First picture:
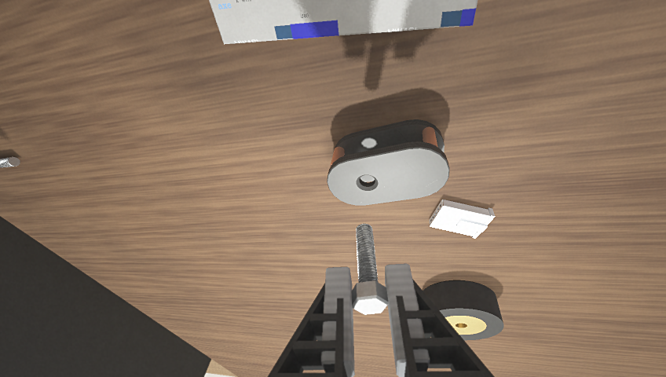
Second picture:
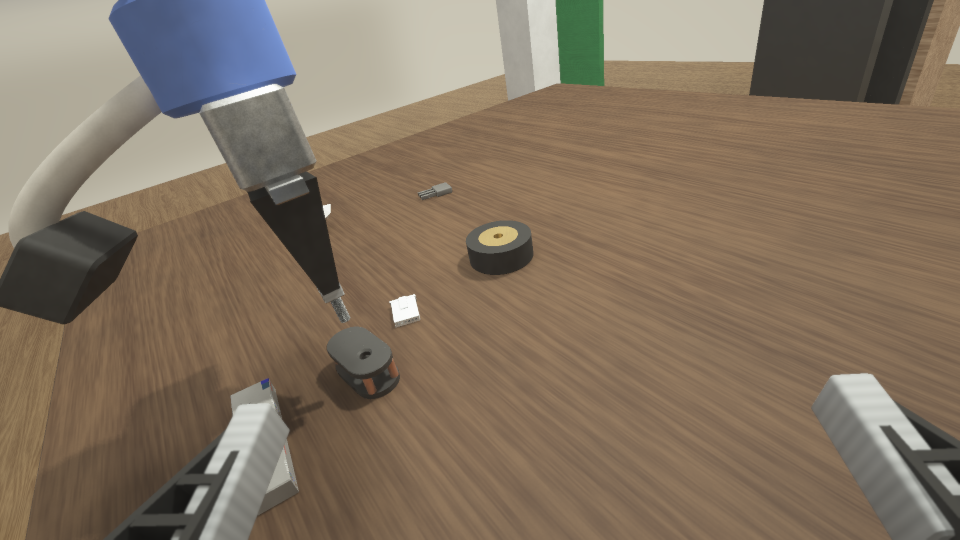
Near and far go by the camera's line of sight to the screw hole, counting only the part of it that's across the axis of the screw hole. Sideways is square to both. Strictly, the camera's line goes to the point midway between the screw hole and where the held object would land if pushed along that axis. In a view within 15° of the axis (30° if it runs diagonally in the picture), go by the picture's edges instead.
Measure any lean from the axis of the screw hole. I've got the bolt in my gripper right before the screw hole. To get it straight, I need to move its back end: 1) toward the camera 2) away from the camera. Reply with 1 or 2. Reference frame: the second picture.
1
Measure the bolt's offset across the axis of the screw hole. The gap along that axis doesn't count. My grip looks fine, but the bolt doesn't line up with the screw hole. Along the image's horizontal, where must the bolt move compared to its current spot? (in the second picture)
To the right of it.
